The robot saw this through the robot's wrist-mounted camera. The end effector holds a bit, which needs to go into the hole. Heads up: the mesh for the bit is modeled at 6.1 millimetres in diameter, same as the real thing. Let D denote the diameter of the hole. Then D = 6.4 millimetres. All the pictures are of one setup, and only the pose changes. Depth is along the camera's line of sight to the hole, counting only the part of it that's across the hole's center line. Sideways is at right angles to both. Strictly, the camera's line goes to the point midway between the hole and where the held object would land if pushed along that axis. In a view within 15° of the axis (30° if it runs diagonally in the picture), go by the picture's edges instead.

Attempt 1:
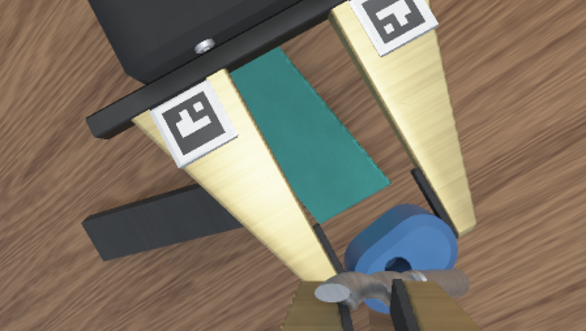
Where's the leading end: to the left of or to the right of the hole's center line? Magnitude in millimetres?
right, 11.4 mm

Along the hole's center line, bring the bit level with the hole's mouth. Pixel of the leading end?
(446, 273)

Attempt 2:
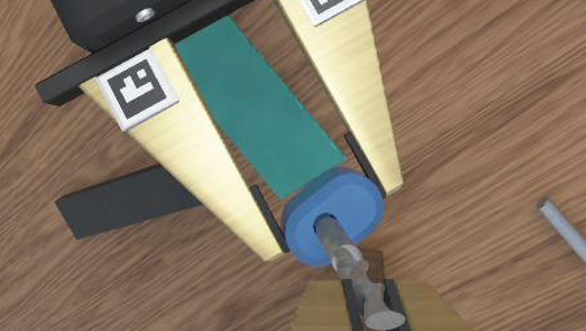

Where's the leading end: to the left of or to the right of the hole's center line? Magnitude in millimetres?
left, 0.9 mm

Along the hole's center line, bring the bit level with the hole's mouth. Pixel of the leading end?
(322, 221)

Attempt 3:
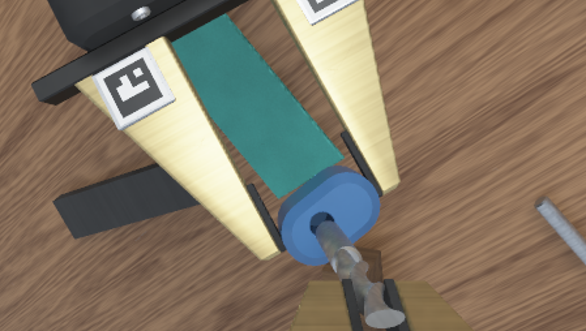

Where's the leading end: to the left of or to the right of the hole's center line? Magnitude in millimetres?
0.0 mm

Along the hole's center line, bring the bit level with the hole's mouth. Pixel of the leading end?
(322, 225)

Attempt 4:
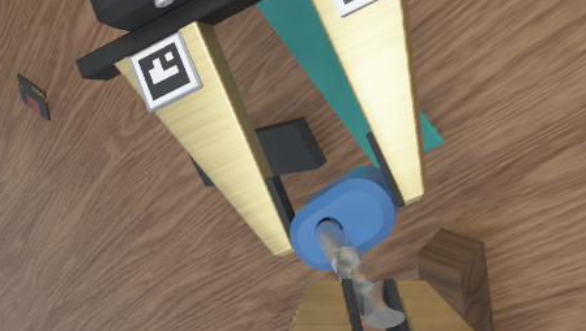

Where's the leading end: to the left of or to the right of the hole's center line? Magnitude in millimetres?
0.0 mm

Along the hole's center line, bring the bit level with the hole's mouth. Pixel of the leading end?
(329, 231)

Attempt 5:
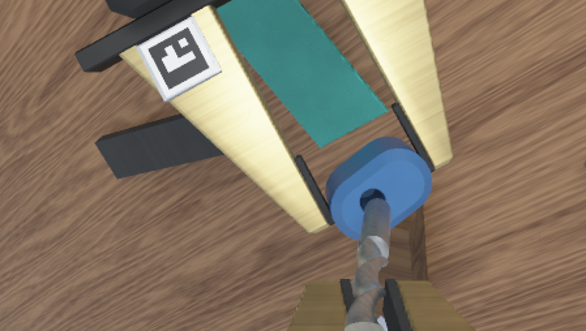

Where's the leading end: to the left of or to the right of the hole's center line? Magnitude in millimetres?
0.0 mm

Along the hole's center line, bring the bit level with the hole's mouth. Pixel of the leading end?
(373, 201)

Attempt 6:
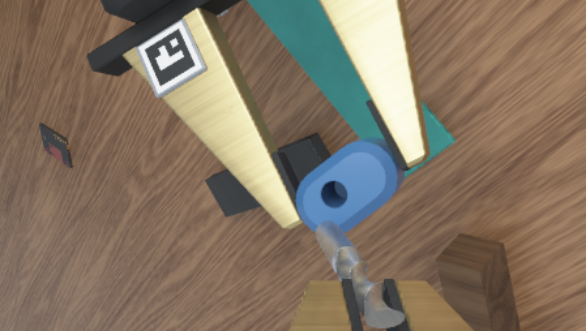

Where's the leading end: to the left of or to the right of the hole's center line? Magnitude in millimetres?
left, 0.5 mm

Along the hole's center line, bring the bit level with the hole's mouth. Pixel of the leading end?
(332, 229)

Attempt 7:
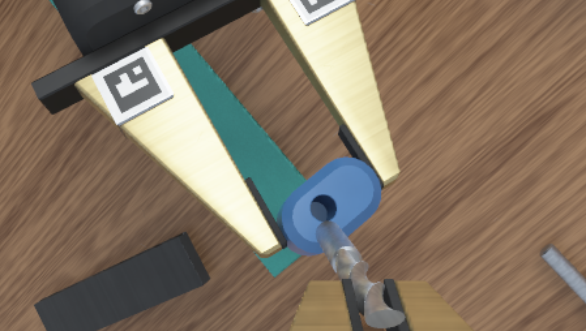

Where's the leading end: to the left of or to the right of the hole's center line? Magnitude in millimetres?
right, 0.3 mm

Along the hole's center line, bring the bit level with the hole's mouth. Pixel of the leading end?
(325, 234)

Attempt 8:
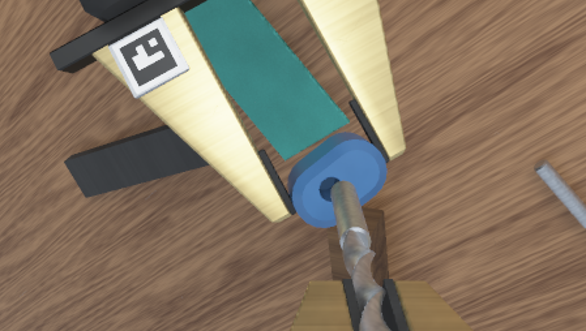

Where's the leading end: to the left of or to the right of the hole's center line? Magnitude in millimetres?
right, 0.1 mm

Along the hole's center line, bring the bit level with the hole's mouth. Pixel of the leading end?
(332, 177)
